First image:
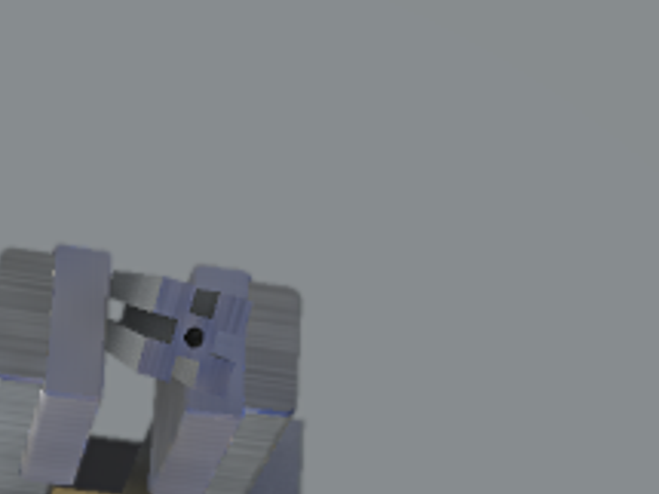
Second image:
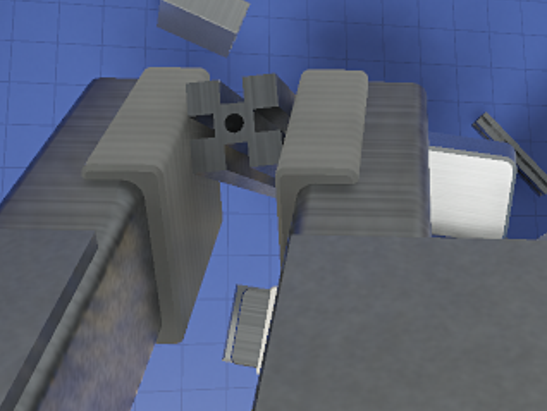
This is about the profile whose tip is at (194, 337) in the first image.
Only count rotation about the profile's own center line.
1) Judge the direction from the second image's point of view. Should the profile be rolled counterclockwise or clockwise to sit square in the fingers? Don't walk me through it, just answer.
clockwise
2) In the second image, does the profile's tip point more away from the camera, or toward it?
away
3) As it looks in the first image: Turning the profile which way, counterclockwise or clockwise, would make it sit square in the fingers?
counterclockwise
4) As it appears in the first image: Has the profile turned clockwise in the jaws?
yes
